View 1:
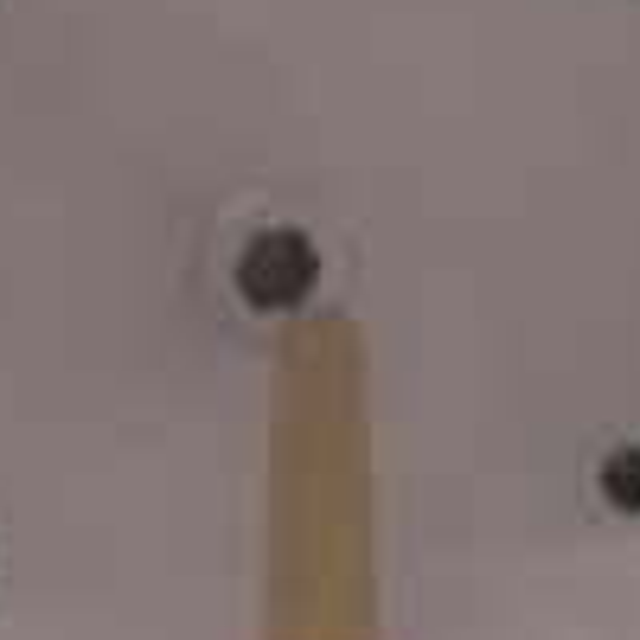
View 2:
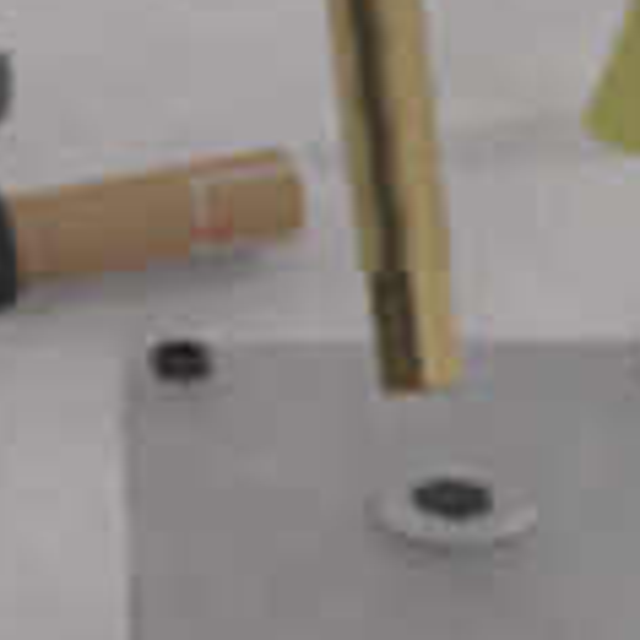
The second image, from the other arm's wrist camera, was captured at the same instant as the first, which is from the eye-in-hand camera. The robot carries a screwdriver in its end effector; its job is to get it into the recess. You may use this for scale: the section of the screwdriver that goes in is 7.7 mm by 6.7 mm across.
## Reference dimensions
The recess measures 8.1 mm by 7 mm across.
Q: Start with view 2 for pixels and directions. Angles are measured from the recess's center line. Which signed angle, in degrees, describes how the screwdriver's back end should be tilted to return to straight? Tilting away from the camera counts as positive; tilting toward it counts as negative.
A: -16°
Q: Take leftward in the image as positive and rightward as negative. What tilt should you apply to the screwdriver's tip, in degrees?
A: 10°
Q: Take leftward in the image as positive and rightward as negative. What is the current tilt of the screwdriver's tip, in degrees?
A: -10°
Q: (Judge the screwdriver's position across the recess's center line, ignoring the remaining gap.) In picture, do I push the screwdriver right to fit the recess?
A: Yes
